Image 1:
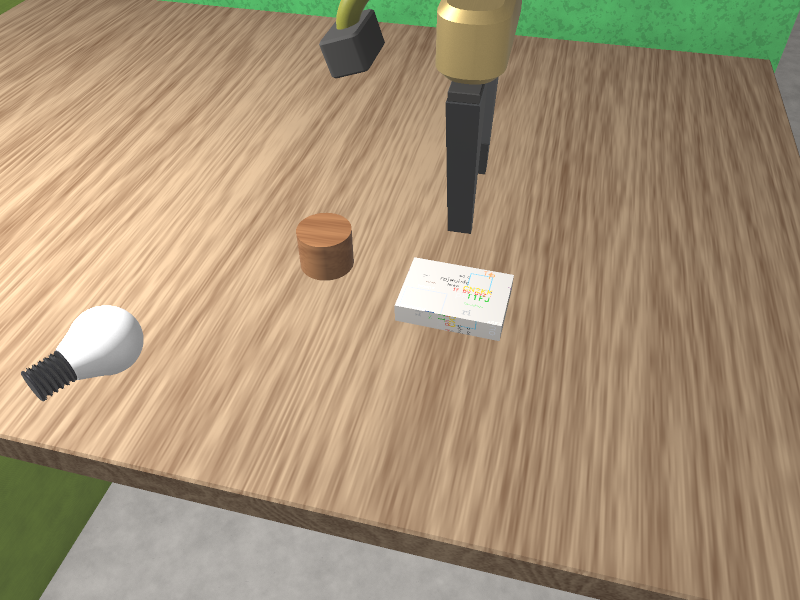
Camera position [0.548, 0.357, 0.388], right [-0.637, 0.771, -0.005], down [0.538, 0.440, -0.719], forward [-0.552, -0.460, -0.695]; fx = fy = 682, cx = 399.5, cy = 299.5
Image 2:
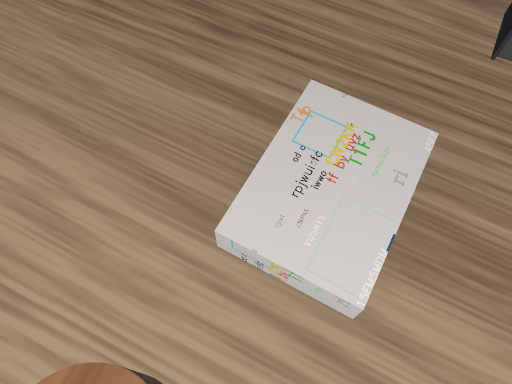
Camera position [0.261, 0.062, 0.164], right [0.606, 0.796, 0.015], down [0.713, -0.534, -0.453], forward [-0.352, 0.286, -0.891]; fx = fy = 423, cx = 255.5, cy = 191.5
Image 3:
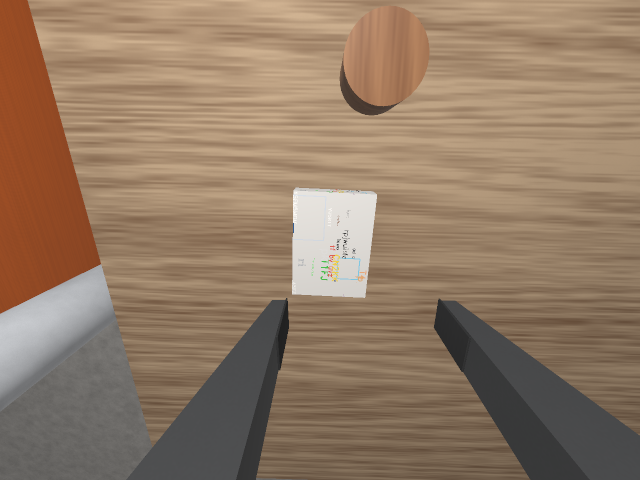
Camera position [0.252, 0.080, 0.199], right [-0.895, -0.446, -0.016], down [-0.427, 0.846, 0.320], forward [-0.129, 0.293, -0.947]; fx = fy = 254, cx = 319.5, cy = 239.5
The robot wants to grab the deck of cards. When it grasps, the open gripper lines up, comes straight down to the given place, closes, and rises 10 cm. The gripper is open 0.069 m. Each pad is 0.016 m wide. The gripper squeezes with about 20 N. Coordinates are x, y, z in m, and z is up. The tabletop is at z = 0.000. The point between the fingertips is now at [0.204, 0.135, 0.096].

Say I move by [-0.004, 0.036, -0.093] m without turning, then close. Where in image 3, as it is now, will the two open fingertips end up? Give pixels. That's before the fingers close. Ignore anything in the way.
[289, 283] and [370, 283]

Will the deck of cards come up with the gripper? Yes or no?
Yes

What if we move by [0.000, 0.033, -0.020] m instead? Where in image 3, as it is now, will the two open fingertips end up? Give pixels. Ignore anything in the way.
[269, 335] and [388, 336]

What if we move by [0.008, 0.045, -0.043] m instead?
[259, 320] and [360, 321]

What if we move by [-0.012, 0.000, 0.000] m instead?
[310, 322] and [456, 322]

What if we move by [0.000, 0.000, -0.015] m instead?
[292, 295] and [423, 296]
